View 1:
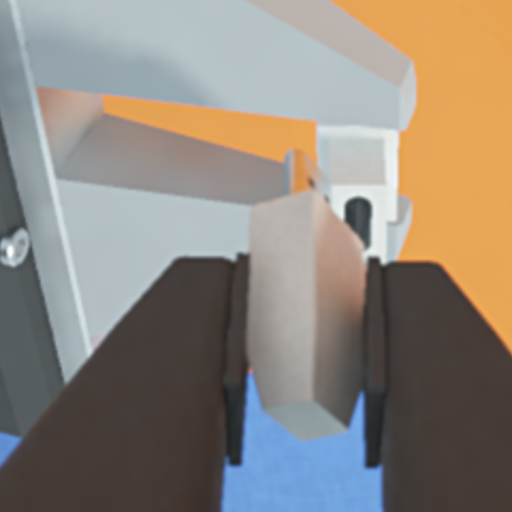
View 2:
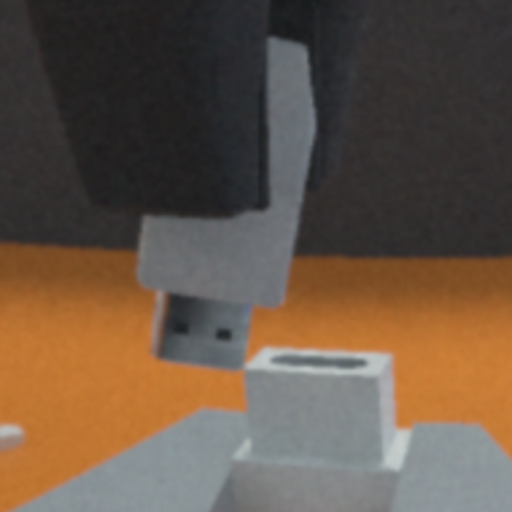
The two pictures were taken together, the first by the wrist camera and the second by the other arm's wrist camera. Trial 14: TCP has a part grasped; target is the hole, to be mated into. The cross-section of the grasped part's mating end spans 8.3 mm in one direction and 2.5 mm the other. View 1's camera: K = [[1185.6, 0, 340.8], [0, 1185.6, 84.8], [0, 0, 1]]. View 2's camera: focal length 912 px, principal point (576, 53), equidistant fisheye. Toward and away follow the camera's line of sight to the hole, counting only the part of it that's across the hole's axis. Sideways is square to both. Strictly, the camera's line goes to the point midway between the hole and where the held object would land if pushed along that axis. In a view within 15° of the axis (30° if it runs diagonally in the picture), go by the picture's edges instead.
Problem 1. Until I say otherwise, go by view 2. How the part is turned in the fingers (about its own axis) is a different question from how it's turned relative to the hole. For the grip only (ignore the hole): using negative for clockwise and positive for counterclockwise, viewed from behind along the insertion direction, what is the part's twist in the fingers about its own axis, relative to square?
27°
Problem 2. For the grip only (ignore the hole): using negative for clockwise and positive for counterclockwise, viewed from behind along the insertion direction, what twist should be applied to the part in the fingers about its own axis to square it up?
-27°
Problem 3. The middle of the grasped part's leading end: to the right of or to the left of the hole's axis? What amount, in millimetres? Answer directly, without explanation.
10.7 mm left
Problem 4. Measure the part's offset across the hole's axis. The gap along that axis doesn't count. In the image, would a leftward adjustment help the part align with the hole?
No
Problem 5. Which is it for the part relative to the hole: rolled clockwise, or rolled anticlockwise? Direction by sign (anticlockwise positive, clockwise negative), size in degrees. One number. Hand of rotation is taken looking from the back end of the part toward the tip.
25
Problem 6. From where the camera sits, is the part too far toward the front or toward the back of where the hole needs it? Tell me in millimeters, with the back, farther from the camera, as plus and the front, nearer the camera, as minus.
-1.8 mm
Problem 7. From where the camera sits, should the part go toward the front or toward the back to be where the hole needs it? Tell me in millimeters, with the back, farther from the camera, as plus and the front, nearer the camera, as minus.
+1.8 mm
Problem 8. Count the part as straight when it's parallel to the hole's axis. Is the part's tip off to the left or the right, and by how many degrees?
The left, 12°
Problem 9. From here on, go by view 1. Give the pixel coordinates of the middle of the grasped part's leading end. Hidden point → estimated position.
(308, 168)
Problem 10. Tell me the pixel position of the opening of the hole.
(358, 224)
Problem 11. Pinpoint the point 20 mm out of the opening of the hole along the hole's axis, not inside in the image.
(361, 368)
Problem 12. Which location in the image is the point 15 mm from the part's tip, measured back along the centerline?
(307, 293)
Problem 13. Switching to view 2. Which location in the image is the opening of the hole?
(318, 361)
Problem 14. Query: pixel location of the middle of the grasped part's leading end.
(196, 362)
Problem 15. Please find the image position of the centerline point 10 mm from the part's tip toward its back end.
(213, 251)
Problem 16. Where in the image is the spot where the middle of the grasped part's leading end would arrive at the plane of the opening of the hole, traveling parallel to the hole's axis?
(197, 372)
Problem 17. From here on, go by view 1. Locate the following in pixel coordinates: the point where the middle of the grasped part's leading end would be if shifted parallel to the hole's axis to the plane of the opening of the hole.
(308, 162)
